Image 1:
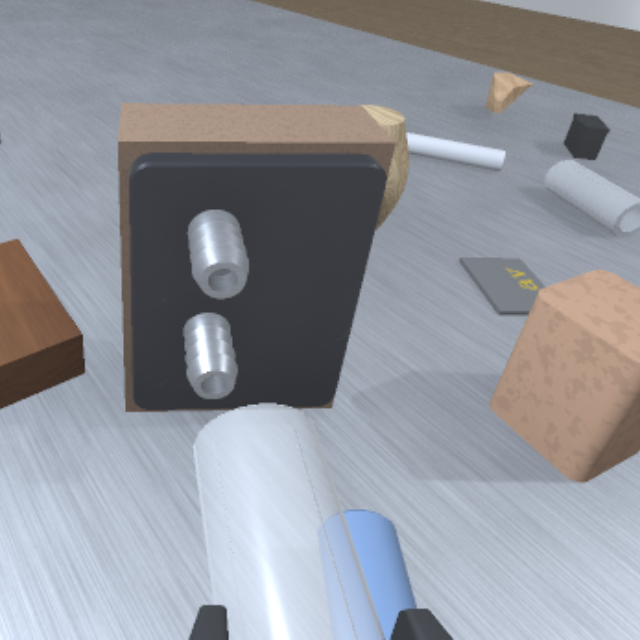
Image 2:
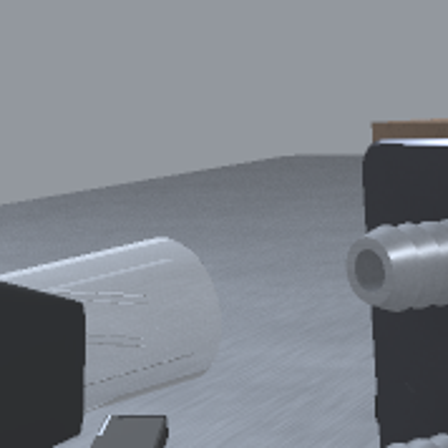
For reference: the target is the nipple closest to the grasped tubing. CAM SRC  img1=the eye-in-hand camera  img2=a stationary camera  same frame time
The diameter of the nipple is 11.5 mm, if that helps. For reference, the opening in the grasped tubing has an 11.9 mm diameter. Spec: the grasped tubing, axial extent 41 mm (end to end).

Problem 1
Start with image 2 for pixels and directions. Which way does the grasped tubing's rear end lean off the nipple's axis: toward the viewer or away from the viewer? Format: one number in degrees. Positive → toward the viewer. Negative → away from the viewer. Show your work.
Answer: If it were straight, the grasped tubing would be seen about 53° from end-on
It's seen about 50° from end-on
Its rear end leans 53 - 50 = 3° toward the viewer, so its leading end points away from the viewer
Answer: 3
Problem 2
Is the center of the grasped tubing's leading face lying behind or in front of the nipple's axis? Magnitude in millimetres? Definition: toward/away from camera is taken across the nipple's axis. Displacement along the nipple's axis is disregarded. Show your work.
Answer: Image 2: leading end at [174, 307], nipple at [369, 270]
Image 1: leading end at [253, 439], nipple at [222, 280]
Let g be the gap along the axis, d the offset away from image 2's camera, and s the offset downward in image 2
s ≈ 1.6 mm
In image 2 it looks 24.3 mm out along the axis: 0.72 g + 0.69 d = 24.3
In image 1 it looks 0.3 mm across the axis (right is positive): -1.0 d - 0.05 s = 0.3
Solving: g = 34.1 mm, d = -0.4 mm
Answer: 0.4 mm in front
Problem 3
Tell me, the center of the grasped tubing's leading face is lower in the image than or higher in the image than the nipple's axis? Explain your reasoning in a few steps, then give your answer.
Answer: Leading end at [174, 307], nipple at [369, 270]
Gap along the axis ≈ 33.9 mm
Pushed straight on, it lands at [373, 282]
Its miss has a component of 12.5 px toward the bottom of the picture
Scale that way ≈ 7.7 px/mm
Offset = 12.5 / 7.7 = 1.6 mm
Answer: Lower
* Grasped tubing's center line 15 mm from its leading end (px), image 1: [280, 555]
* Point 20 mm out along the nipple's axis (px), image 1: [237, 358]
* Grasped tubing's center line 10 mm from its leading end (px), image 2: [113, 324]
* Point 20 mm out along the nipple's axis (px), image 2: [256, 284]
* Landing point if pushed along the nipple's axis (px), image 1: [225, 286]
